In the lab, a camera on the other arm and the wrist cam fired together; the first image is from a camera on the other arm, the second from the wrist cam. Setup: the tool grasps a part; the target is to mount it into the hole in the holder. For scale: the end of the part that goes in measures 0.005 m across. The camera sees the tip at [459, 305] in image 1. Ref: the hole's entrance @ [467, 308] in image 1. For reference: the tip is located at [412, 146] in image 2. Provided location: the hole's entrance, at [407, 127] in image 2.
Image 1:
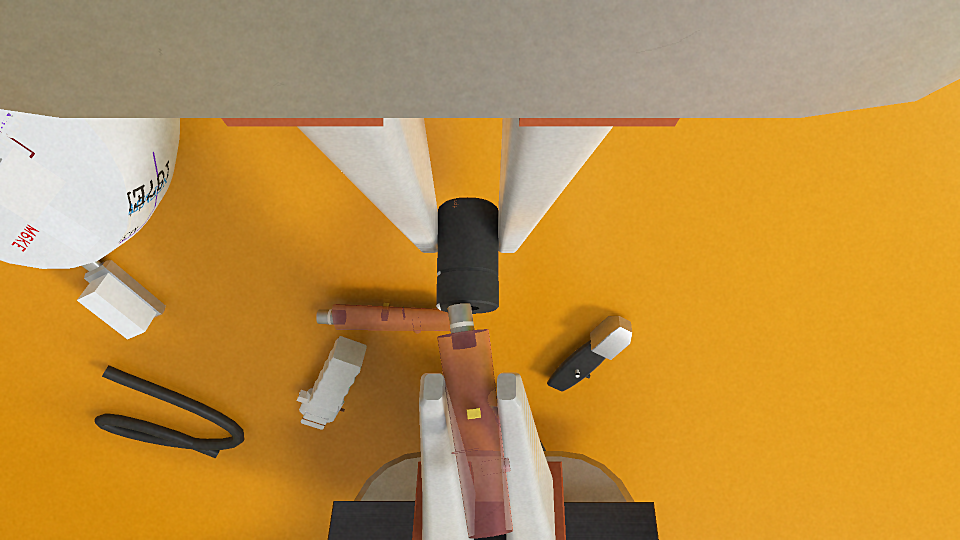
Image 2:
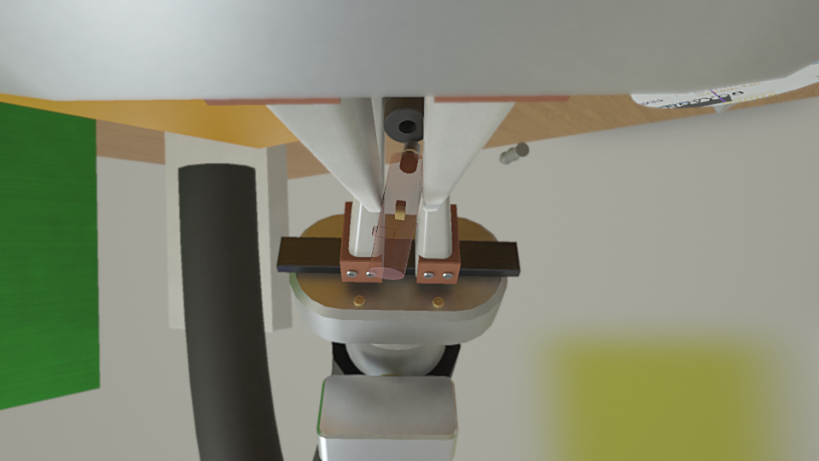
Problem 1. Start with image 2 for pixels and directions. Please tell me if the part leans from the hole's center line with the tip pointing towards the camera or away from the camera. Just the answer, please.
away
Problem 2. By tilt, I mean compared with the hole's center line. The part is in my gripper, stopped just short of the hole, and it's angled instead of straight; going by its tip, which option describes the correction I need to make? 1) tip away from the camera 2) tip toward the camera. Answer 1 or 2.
2
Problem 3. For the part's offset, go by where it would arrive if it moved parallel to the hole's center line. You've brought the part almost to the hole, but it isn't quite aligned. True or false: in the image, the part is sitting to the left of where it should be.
False
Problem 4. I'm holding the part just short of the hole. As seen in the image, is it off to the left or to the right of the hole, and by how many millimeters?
To the right, 1.3 mm
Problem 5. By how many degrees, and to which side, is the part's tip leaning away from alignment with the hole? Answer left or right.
8 degrees, right
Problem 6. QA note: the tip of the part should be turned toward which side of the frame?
Left
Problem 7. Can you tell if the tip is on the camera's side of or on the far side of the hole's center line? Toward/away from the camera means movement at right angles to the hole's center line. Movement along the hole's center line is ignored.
far side
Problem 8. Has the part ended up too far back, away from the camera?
Yes
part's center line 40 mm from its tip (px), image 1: [486, 502]
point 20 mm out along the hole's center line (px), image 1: [467, 399]
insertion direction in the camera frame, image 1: [0.00, -0.96, 0.26]
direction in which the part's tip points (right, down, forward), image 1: [-0.14, -0.97, 0.22]
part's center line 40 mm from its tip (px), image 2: [390, 253]
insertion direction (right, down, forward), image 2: [0.00, -0.80, 0.59]
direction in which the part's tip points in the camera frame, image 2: [0.14, -0.76, 0.63]
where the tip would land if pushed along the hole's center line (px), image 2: [412, 144]
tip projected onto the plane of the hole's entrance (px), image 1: [459, 301]
